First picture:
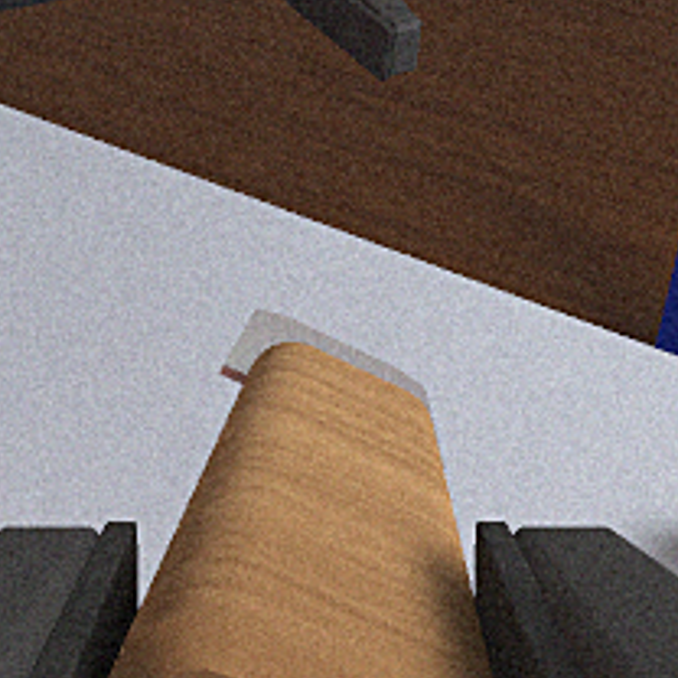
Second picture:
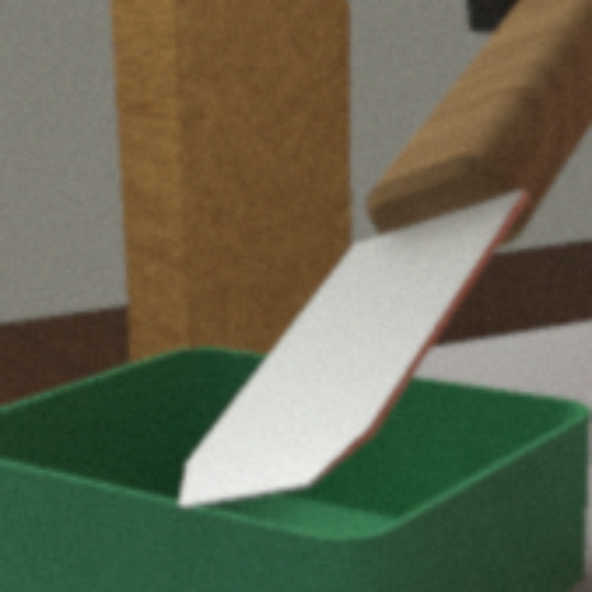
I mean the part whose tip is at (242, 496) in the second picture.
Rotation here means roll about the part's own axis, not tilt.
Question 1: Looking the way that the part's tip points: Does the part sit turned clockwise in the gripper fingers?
Yes
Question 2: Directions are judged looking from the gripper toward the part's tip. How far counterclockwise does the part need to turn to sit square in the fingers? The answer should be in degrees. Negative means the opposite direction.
25
